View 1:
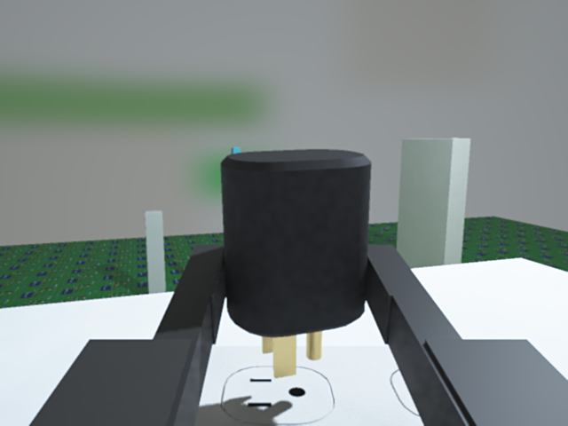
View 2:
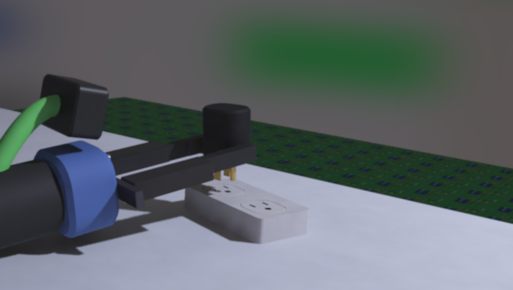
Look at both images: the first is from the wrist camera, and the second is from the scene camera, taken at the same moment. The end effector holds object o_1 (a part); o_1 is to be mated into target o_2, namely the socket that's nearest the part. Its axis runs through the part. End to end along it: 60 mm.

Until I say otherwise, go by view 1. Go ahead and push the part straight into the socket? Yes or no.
No. Swing the part's rear end 4° to the far side, pivoting on its leading end. Twist it 16° clockwise, as seen from its rear end. Shift the part 0.52 cm left. Then push it straight in.

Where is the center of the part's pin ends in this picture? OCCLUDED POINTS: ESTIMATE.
(295,360)

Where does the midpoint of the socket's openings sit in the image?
(277,392)

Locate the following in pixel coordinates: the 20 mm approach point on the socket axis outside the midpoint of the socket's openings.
(277,328)

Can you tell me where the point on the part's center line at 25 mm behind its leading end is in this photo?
(295,280)

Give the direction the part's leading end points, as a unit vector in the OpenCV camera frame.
[0.01, 0.97, 0.25]

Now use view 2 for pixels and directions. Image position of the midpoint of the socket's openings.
(223,189)

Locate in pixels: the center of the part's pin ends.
(227,179)

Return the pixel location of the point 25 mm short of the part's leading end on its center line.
(226,149)

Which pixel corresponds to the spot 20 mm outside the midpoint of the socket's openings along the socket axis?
(224,166)

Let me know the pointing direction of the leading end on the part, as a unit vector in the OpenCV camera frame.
[0.00, 0.97, 0.24]

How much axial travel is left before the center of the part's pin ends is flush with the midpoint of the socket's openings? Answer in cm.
1.04 cm

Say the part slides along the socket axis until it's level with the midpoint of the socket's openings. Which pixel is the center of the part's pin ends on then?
(226,191)

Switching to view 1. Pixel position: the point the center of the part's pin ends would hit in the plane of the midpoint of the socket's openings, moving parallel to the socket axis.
(294,393)
